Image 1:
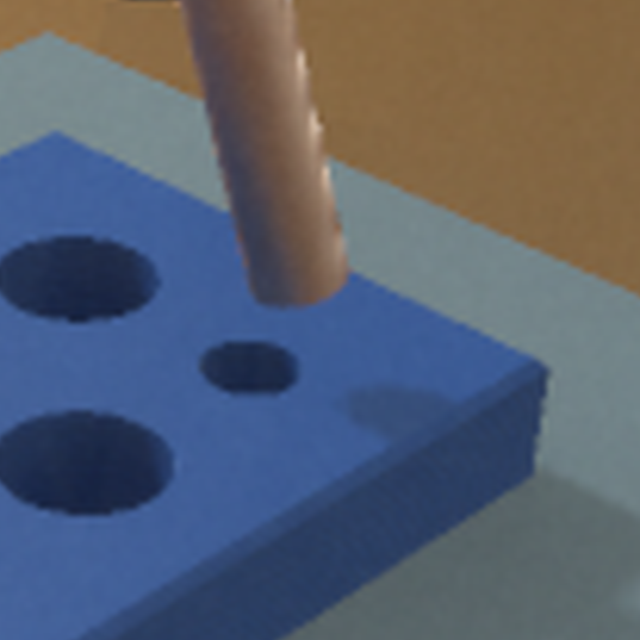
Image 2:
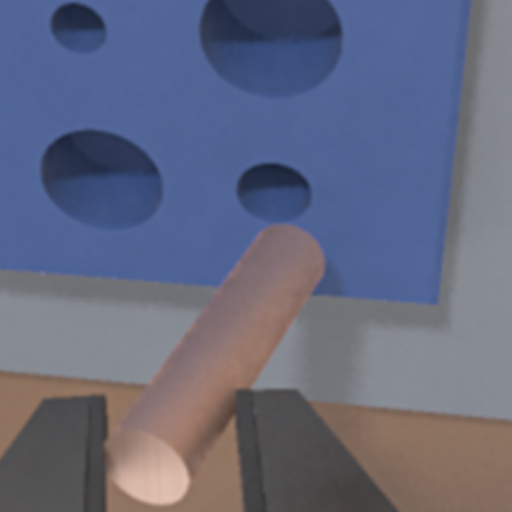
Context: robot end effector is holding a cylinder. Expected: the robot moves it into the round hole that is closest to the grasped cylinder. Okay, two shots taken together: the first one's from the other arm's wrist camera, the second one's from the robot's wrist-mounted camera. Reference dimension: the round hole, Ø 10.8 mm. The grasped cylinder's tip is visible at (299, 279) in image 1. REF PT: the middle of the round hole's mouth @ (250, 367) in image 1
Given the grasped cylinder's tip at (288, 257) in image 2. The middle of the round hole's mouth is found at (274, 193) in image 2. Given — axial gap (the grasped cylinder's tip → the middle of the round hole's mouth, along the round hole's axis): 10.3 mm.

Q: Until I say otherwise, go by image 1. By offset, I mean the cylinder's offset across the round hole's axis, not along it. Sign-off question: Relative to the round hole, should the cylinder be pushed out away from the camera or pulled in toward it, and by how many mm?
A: In toward the camera, 1 mm
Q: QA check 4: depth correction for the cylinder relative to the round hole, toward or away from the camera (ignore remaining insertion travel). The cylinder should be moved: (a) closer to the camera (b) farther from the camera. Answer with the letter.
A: a
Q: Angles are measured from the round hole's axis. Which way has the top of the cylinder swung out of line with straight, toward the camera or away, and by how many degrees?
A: Toward the camera, 4°
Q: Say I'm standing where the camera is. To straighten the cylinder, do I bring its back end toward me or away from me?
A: Away
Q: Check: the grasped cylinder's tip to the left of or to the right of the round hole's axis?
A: Right
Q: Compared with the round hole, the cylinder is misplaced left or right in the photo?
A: Right
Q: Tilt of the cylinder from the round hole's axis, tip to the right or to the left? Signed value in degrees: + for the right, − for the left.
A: +15
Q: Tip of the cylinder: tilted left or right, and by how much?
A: Right by 15°
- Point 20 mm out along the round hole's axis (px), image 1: (265, 197)
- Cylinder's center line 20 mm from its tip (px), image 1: (260, 110)
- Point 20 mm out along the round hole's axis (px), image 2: (252, 290)
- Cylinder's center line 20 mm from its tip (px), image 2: (233, 338)
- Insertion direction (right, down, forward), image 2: [0.18, -0.72, 0.67]
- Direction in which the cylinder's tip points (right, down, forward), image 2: [0.40, -0.55, 0.73]
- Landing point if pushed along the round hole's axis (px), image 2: (298, 209)
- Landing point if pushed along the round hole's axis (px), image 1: (291, 365)
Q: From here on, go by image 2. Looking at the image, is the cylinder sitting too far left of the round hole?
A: No
